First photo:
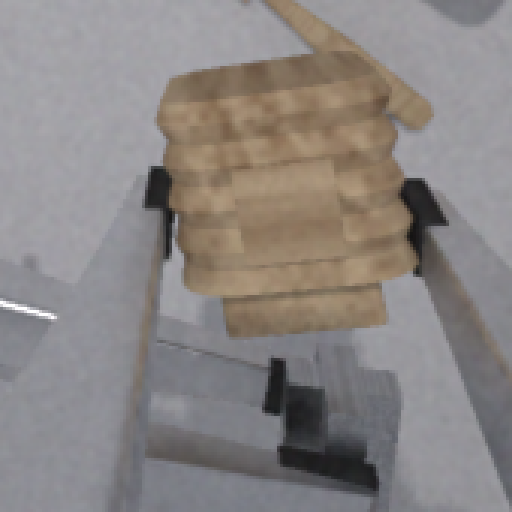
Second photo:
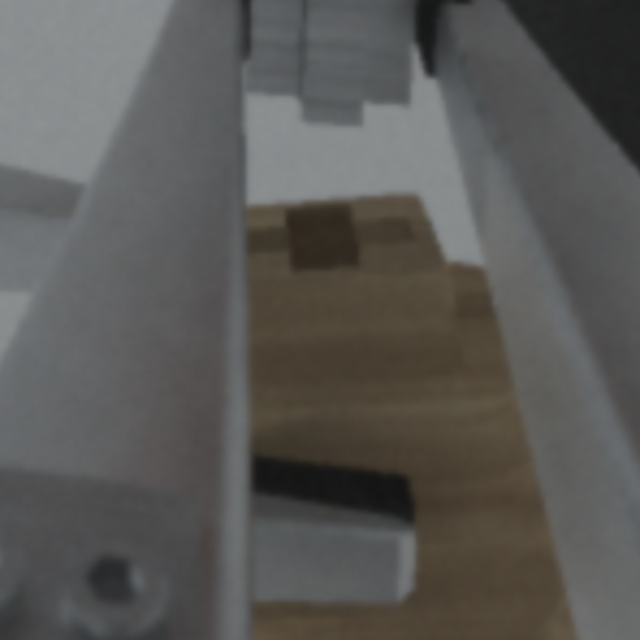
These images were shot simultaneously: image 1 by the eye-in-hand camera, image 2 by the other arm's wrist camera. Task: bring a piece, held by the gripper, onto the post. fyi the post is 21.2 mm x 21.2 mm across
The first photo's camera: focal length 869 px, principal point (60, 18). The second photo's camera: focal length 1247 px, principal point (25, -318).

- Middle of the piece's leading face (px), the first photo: (300, 302)
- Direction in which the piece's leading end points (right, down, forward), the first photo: [0.17, 0.98, 0.04]
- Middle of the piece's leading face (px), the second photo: (322, 235)
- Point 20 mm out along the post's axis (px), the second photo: (319, 224)
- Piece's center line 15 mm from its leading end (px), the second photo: (340, 355)
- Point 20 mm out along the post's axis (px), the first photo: (352, 287)
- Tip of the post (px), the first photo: (342, 377)
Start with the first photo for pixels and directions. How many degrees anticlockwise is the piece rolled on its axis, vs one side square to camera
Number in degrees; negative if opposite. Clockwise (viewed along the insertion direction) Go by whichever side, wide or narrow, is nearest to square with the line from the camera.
1
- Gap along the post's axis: 15.9 mm
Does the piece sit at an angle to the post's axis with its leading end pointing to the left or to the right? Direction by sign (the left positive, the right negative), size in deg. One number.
-14
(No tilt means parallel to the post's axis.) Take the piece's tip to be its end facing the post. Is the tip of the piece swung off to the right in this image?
Yes.
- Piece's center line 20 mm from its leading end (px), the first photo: (283, 201)
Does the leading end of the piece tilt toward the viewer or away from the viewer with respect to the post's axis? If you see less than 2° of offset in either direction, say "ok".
Toward
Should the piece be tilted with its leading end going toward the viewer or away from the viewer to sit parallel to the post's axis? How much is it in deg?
8° away
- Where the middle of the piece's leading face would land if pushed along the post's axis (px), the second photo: (327, 120)
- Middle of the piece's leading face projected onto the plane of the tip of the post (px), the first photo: (293, 373)
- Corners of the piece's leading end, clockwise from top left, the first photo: (226, 282), (364, 268), (389, 326), (227, 340)
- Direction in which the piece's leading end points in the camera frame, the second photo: [-0.13, -0.99, 0.10]
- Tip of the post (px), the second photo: (325, 86)
